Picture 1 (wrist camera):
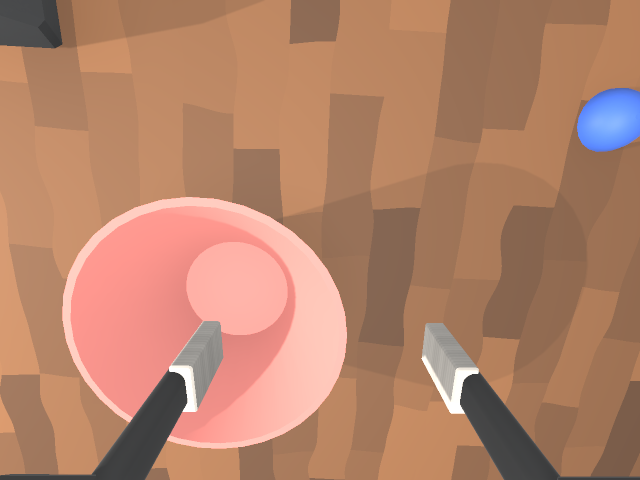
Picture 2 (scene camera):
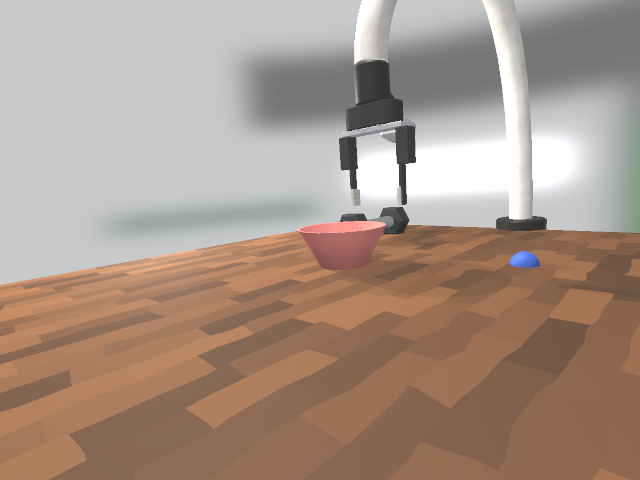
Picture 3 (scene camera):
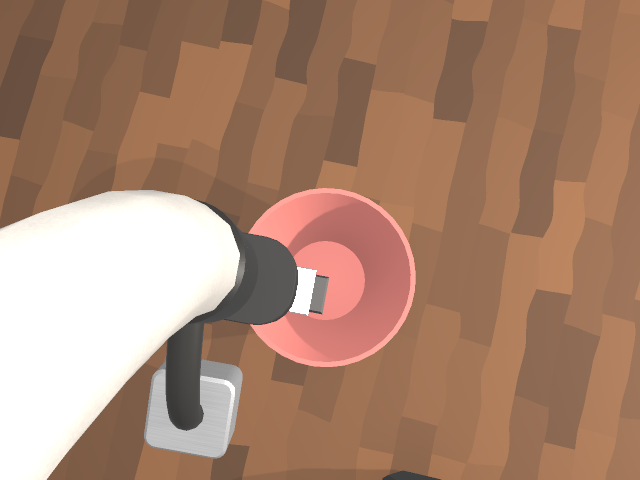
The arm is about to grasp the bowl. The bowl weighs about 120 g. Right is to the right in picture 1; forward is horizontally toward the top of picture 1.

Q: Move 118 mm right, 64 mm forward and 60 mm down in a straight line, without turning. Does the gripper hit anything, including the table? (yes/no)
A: no
